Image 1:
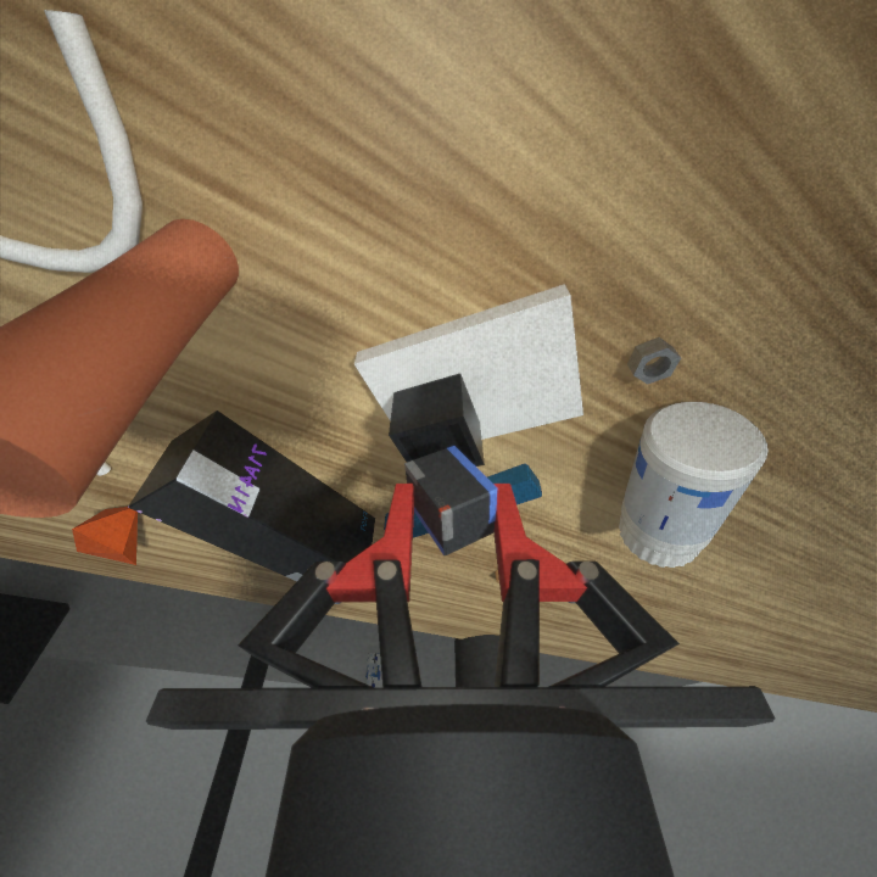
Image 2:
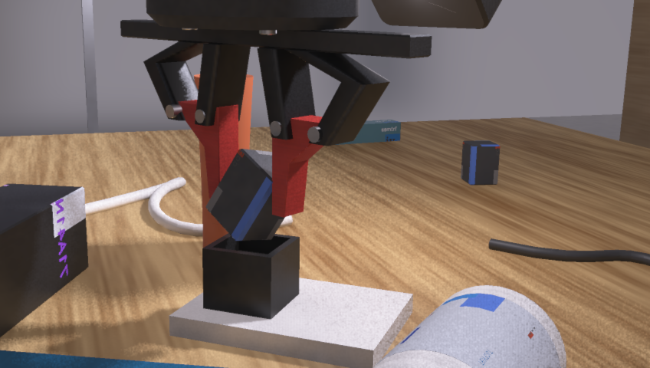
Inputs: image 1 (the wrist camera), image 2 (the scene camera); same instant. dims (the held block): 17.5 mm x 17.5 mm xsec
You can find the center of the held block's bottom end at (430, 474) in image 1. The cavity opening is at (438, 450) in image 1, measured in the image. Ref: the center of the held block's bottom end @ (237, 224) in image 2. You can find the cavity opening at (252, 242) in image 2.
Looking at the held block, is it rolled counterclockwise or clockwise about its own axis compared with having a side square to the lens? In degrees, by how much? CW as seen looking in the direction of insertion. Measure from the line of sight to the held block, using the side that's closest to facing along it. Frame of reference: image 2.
clockwise, 34.9 degrees
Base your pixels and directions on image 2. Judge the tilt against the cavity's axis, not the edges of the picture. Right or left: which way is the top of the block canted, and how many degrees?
Right, 28.4 degrees
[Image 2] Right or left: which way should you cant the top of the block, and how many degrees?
Left, 28.4 degrees
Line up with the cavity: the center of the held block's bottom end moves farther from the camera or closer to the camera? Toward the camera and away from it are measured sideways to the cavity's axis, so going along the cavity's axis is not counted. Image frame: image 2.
farther
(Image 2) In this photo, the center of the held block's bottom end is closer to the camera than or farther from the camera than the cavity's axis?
closer
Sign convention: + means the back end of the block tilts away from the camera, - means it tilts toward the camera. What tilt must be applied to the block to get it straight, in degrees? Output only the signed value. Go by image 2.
+12.4
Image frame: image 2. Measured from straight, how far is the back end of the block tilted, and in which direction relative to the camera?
12.4°, toward the camera
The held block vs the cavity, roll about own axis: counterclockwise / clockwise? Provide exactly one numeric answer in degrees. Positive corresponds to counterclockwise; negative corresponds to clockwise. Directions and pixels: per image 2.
-20.1
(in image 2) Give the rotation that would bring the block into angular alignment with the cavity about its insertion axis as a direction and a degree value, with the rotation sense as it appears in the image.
anticlockwise 20.1 deg
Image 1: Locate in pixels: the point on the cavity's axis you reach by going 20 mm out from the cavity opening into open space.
(438, 502)
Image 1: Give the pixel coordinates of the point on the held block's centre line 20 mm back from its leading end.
(462, 513)
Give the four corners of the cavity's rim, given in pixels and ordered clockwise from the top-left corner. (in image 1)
(398, 438), (458, 423), (476, 462), (421, 474)
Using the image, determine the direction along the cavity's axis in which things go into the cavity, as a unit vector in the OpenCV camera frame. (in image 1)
[0.00, -0.73, 0.68]
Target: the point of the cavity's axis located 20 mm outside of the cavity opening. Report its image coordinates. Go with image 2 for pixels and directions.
(252, 184)
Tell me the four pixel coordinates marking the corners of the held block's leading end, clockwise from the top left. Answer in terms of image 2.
(207, 209), (240, 209), (268, 239), (235, 240)
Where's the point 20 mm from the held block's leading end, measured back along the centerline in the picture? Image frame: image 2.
(266, 177)
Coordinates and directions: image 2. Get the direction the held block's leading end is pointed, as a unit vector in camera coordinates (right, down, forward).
[-0.51, 0.80, 0.33]
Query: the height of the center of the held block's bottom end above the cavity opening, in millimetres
6.6 mm
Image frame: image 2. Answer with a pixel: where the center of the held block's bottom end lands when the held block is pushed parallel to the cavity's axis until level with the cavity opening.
(238, 243)
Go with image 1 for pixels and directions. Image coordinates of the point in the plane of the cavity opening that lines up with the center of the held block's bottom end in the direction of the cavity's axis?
(431, 459)
